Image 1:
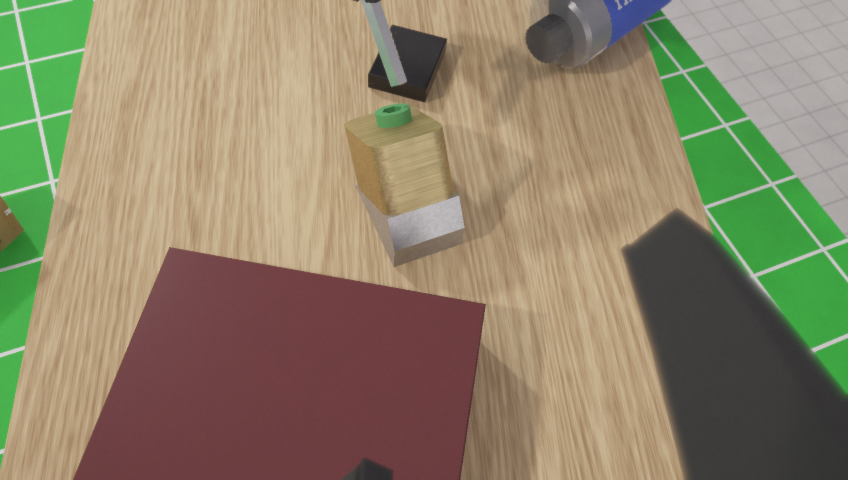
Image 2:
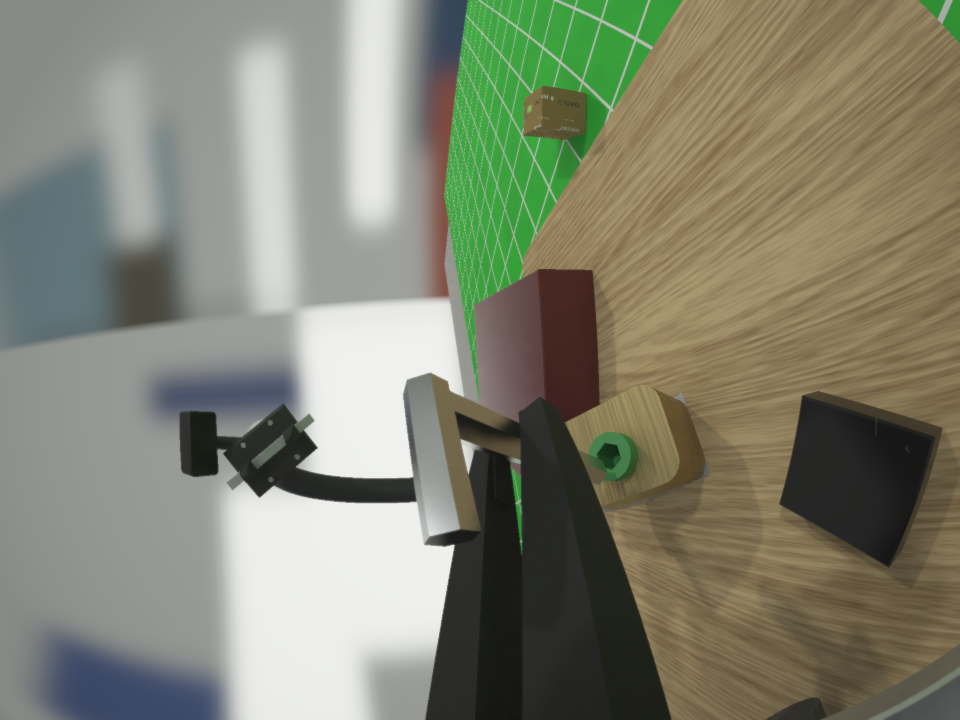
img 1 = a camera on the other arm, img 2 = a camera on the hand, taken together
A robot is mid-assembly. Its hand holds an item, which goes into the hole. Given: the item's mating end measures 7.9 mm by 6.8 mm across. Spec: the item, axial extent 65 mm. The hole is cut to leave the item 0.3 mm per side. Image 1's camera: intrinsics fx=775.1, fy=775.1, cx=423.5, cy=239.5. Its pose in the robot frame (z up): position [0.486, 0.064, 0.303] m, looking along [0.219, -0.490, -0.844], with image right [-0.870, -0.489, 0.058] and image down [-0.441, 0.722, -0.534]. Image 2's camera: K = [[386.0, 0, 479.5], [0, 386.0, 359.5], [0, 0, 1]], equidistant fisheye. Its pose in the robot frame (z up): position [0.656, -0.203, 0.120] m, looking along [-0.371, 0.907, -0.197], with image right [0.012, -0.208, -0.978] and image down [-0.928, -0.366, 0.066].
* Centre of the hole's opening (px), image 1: x=392, y=109
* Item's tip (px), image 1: x=399, y=84
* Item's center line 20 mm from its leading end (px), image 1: x=382, y=36
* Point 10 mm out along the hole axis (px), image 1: x=387, y=85
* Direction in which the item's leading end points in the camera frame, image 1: [0.32, 0.88, 0.34]
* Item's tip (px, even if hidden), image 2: x=595, y=472
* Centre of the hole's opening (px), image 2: x=608, y=456
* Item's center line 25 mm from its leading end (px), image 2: x=548, y=455
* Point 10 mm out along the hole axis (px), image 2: x=591, y=455
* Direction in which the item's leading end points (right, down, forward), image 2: [0.65, 0.39, 0.65]
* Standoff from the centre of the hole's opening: 9 mm
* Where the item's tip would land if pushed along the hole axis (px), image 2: x=611, y=472
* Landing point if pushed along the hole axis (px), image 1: x=403, y=106
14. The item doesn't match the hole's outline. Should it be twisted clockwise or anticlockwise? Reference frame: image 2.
clockwise
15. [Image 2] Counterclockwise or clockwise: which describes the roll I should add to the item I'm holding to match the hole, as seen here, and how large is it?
Clockwise, 10°.
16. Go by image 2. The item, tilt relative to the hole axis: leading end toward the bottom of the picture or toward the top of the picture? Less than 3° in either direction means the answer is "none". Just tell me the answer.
Down
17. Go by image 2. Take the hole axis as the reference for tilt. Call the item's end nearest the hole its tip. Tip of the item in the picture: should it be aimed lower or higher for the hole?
higher
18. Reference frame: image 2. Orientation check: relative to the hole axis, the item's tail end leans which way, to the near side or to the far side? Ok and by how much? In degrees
5° to the near side
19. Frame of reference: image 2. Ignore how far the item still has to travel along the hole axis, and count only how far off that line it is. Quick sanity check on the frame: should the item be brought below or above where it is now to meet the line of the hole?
Above
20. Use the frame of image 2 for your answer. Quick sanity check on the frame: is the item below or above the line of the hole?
Below
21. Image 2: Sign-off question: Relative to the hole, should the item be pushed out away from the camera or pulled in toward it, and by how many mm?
Out away from the camera, 1 mm
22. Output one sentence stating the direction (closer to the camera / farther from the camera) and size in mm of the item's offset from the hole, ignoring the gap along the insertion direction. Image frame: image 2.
The item is 1 mm closer to the camera.
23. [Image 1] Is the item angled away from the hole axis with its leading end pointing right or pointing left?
Right
